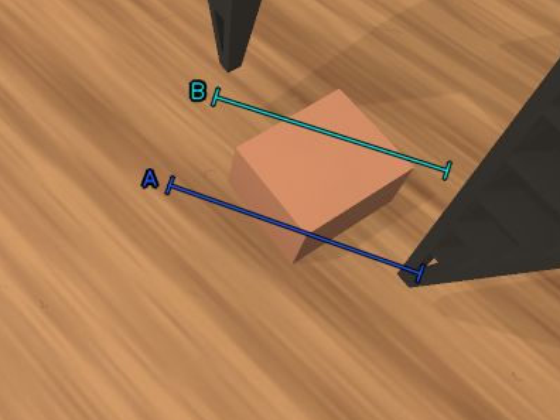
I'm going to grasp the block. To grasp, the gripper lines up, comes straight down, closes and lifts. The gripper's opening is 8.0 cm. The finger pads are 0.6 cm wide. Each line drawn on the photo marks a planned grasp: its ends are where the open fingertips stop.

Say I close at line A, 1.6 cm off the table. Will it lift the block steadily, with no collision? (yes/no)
no
